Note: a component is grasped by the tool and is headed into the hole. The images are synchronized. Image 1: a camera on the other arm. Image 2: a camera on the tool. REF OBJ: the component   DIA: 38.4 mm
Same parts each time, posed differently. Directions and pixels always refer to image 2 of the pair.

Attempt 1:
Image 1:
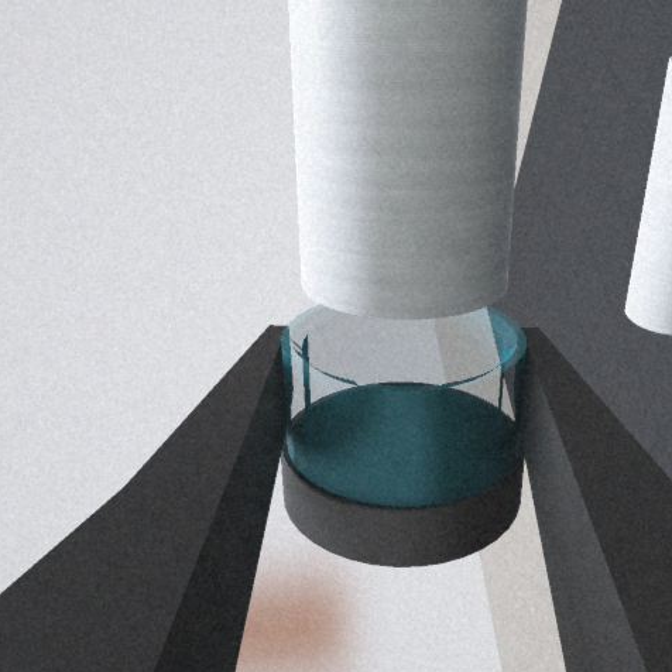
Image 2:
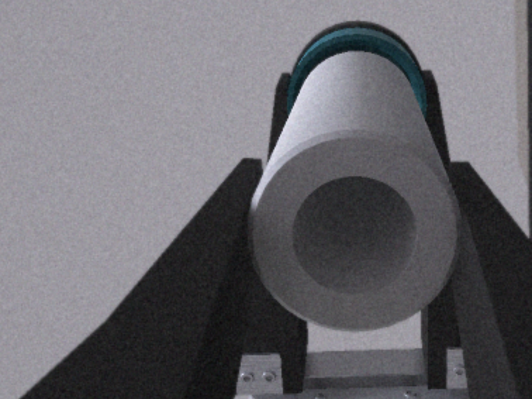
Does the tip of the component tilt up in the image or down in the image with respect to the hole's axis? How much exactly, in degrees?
0 degrees

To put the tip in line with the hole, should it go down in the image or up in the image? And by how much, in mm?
0.0 mm

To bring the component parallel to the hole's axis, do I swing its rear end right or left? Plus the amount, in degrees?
0 degrees
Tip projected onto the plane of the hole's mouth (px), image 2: (357, 104)
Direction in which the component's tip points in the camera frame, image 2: [-0.03, -0.26, 0.97]

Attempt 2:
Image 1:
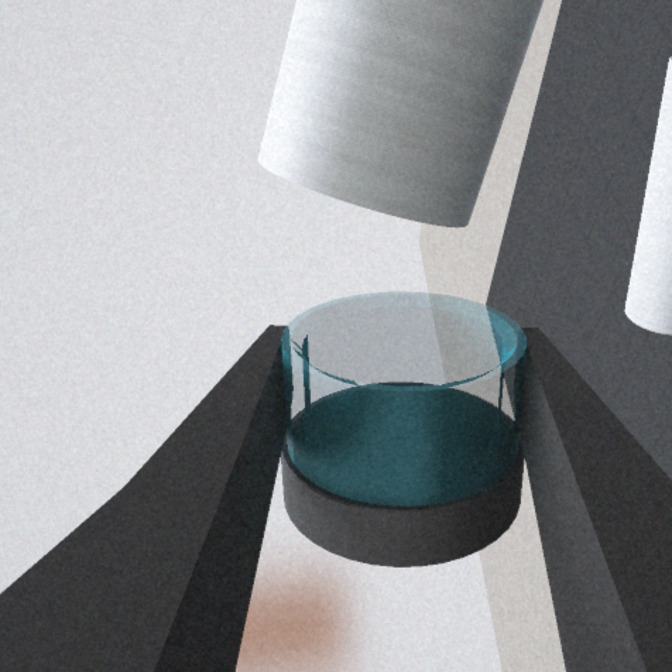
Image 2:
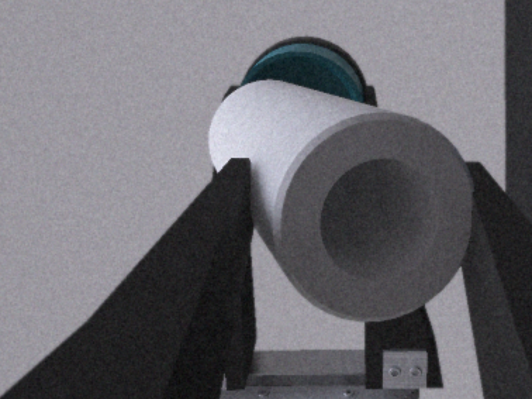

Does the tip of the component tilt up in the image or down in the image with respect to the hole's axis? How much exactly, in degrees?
Down, 6 degrees

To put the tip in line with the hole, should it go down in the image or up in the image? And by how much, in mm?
Up, 1.4 mm

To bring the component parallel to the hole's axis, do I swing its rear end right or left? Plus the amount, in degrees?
Left, 17 degrees
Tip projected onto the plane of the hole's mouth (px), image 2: (279, 121)
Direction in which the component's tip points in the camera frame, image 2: [-0.31, -0.15, 0.94]

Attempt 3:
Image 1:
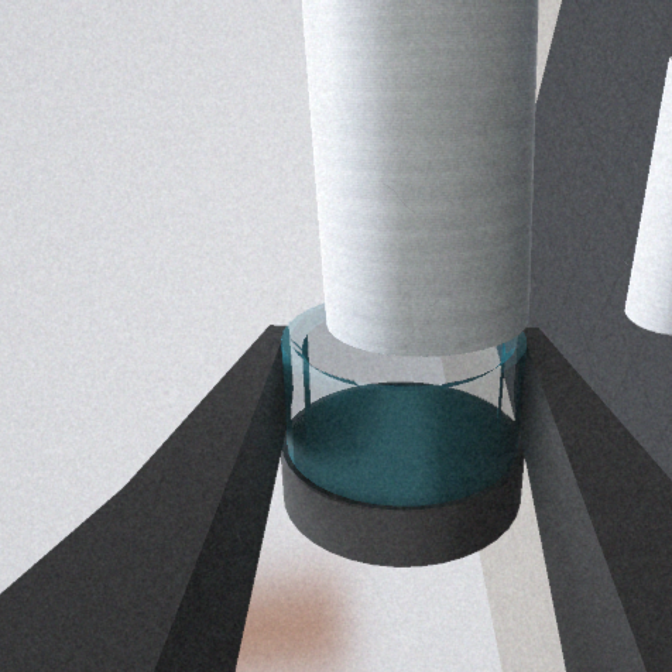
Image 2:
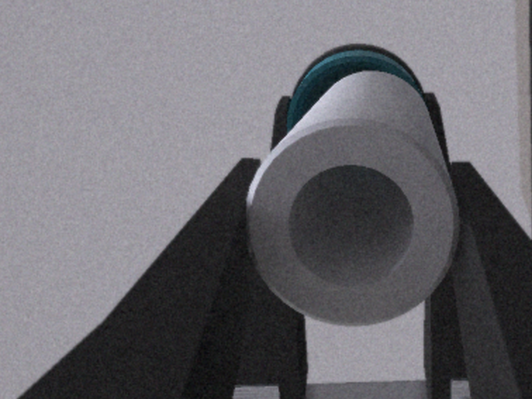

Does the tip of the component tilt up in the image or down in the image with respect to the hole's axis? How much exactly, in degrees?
Down, 2 degrees

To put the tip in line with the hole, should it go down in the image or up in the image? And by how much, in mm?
Up, 0.3 mm

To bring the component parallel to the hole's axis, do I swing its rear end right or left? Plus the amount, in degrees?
Right, 3 degrees
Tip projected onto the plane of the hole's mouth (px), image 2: (371, 128)
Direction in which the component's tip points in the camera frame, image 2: [0.02, -0.19, 0.98]

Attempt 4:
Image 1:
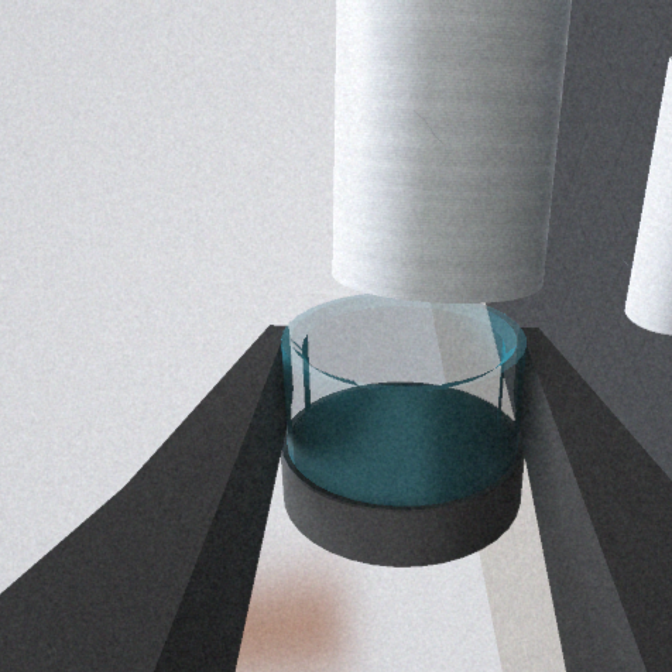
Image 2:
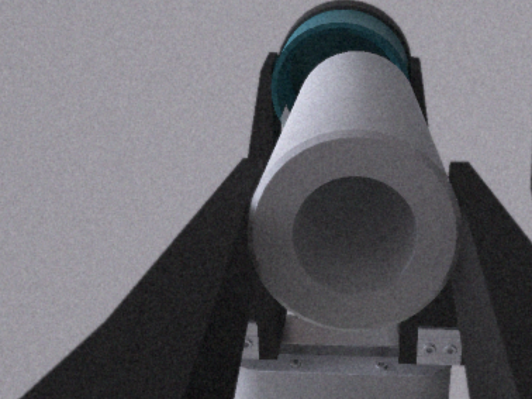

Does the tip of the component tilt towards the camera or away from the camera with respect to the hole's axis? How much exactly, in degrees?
Away, 7 degrees

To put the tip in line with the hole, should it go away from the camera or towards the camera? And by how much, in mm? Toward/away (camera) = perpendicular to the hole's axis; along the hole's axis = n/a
Towards, 1.6 mm

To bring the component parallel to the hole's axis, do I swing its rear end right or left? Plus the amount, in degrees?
Left, 1 degree
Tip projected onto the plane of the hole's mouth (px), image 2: (358, 99)
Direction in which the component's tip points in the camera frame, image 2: [-0.03, -0.26, 0.97]

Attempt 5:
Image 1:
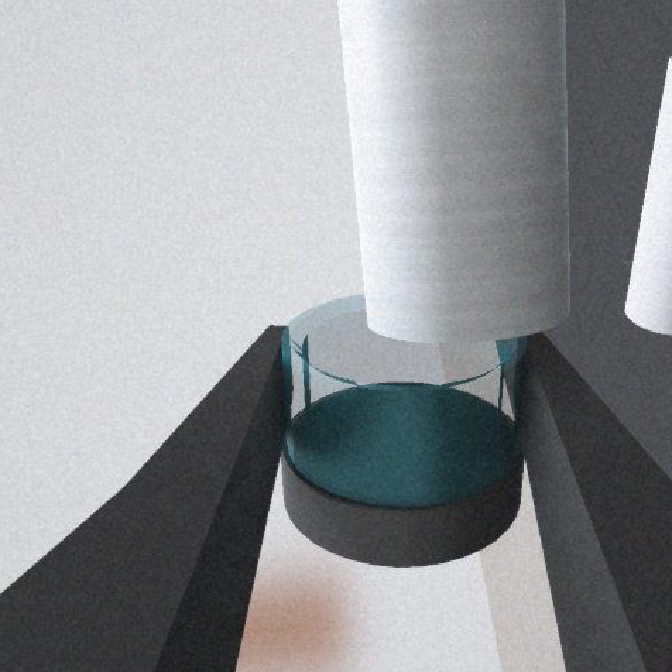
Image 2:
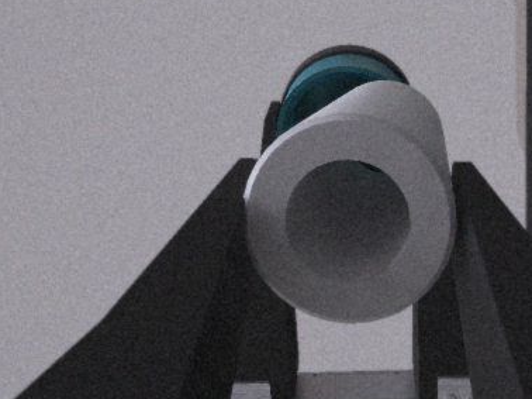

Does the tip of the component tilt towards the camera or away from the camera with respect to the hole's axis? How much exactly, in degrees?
Away, 8 degrees

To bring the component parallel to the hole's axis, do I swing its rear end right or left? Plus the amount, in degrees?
Right, 5 degrees
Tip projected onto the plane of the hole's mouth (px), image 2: (384, 136)
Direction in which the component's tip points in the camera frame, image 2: [0.06, -0.16, 0.99]

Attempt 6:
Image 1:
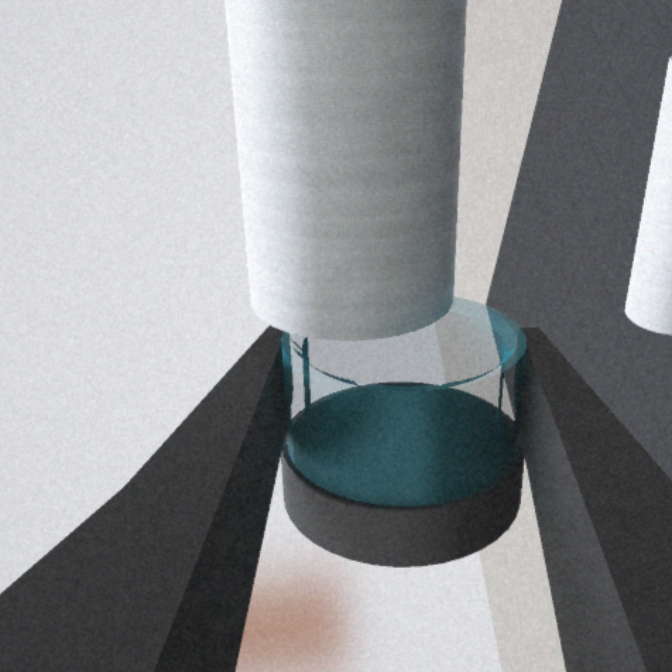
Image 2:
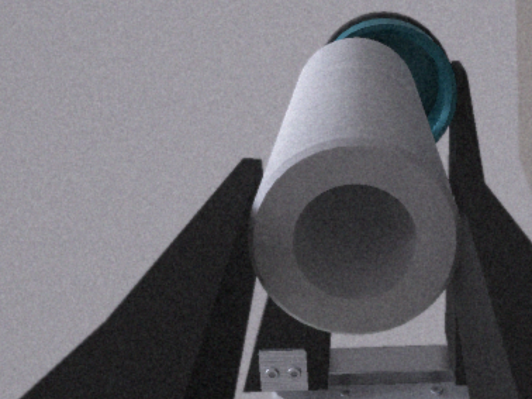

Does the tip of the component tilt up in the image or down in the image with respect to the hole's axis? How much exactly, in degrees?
Up, 3 degrees

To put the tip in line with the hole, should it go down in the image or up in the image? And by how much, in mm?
Down, 0.8 mm

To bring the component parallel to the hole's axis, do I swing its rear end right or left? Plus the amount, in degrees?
0 degrees
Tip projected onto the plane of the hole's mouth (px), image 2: (356, 93)
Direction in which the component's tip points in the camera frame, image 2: [-0.03, -0.31, 0.95]
